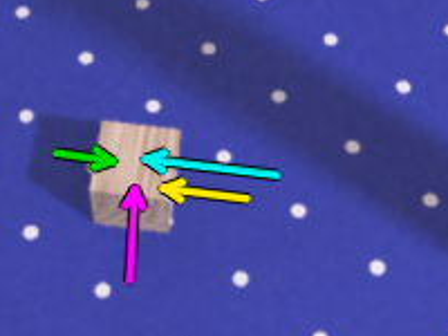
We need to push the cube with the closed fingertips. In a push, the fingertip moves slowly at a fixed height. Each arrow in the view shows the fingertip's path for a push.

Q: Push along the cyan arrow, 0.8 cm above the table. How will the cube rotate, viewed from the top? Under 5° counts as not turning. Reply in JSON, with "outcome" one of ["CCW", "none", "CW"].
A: {"outcome": "CCW"}
